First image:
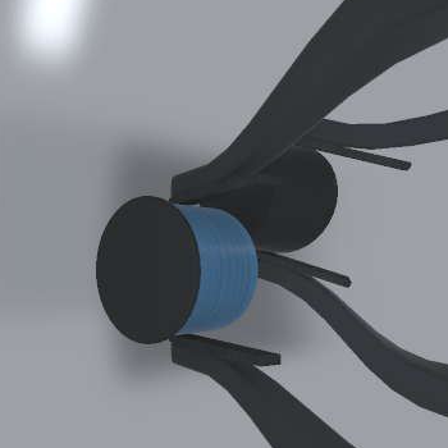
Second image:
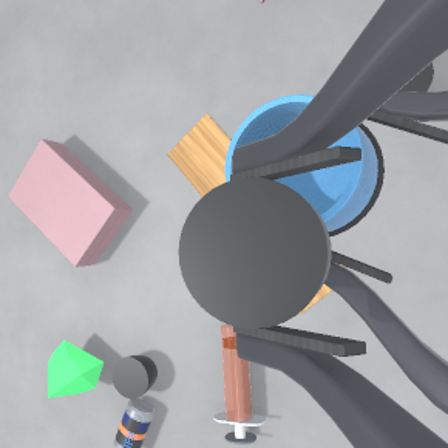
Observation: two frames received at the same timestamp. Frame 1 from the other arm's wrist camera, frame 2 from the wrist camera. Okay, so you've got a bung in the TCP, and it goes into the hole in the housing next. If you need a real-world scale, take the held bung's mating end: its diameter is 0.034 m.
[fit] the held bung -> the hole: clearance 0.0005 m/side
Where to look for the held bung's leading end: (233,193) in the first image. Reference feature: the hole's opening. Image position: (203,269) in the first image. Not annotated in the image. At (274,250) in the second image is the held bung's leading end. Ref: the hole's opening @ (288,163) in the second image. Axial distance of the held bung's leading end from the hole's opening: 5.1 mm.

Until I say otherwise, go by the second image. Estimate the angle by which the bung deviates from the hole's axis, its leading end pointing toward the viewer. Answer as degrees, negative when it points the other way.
-4.3

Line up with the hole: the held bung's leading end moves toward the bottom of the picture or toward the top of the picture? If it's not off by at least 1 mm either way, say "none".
up

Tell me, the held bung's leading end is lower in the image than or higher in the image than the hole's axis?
lower
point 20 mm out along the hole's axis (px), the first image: (241,269)
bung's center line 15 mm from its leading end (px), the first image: (265,197)
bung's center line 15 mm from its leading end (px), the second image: (258,252)
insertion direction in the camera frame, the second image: [0.56, 0.00, 0.83]
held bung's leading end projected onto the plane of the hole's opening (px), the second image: (280,250)
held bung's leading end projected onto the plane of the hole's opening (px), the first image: (223,192)
